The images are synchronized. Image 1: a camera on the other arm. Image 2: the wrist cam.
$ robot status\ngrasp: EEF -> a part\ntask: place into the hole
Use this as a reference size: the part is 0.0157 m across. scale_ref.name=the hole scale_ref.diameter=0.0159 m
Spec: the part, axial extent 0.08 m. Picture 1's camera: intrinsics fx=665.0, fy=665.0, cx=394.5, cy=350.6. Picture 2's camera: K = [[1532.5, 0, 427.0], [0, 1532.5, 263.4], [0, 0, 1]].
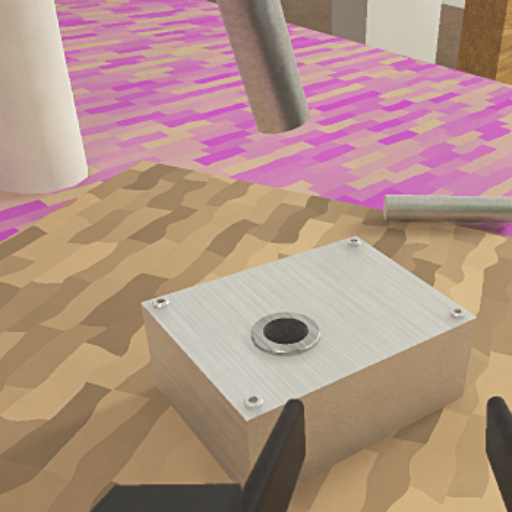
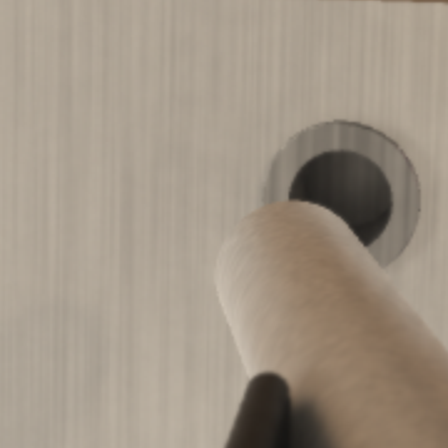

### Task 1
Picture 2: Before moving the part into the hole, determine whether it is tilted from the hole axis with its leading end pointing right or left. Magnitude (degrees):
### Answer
Left, 13 degrees
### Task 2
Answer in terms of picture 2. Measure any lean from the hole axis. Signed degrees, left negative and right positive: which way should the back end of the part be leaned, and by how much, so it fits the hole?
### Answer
-13°
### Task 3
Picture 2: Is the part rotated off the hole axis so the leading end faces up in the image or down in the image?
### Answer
Up
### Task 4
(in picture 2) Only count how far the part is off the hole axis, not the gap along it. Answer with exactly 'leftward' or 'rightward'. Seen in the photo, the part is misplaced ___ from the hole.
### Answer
leftward
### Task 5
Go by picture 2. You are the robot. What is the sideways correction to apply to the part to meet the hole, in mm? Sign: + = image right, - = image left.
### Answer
+1.3 mm
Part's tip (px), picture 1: [283, 121]
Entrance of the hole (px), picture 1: [285, 330]
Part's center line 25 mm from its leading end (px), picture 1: [257, 30]
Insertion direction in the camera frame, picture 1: [-0.08, 0.79, 0.61]
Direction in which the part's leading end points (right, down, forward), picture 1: [0.17, 0.74, 0.65]
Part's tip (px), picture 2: [290, 273]
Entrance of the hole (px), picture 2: [340, 202]
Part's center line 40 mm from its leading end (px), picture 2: [363, 401]
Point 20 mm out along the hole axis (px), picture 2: [332, 216]
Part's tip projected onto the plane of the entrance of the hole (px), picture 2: [332, 203]
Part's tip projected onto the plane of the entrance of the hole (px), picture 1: [288, 329]
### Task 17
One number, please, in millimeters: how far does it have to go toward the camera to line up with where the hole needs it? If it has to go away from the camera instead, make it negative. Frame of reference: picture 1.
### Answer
+0.9 mm
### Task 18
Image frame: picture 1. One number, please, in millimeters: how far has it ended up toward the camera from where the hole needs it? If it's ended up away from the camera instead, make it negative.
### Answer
-0.9 mm
